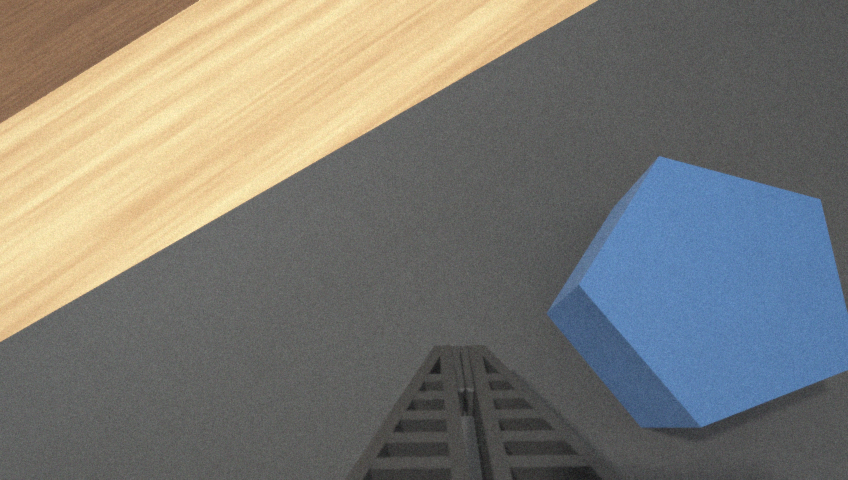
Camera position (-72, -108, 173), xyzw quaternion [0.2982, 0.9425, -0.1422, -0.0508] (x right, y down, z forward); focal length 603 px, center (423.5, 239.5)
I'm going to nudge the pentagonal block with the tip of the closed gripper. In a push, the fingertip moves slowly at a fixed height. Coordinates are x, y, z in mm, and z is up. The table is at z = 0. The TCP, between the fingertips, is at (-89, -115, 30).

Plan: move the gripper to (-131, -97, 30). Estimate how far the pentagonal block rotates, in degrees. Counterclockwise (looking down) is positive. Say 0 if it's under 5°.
0

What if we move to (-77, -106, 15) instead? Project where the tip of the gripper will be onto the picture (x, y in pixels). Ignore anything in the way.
(435, 423)
